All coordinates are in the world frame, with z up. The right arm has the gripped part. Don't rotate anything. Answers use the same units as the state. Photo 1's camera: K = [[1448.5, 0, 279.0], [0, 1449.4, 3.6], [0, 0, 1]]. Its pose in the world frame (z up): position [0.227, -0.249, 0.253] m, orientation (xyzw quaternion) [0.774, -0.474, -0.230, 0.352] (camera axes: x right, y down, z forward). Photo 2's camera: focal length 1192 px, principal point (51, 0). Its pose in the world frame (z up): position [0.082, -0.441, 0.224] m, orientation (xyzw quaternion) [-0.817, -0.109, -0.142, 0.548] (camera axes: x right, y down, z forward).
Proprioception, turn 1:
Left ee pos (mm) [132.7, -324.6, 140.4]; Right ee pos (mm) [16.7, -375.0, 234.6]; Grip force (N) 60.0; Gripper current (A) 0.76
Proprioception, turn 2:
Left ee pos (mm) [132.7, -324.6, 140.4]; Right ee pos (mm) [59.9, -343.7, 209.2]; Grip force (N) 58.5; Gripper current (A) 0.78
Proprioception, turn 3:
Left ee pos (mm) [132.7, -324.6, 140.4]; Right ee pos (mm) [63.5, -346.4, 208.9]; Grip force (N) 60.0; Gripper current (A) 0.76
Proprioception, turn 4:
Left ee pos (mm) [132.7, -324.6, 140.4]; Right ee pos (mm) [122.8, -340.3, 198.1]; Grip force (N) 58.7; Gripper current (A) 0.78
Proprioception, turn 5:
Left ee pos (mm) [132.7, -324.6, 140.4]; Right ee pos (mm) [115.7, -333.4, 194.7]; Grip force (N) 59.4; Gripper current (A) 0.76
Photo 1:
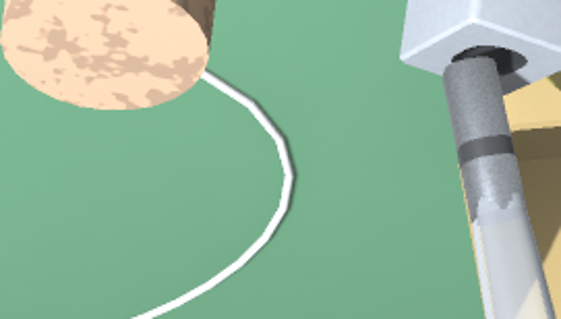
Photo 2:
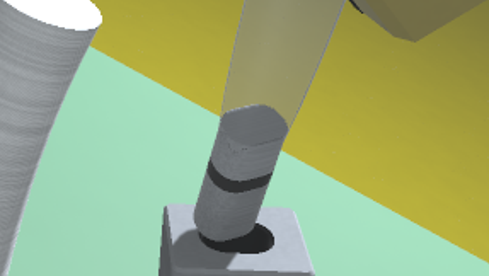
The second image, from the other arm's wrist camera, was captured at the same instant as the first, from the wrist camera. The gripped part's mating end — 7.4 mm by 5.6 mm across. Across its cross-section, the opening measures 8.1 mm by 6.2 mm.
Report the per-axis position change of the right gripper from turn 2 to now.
[55.8, 10.3, -14.5]
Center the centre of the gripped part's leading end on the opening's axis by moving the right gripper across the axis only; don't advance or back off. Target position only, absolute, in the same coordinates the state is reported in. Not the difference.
[117.0, -335.1, 195.2]
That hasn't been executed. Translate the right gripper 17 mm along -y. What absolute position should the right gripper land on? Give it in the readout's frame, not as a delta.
[115.7, -350.4, 194.7]
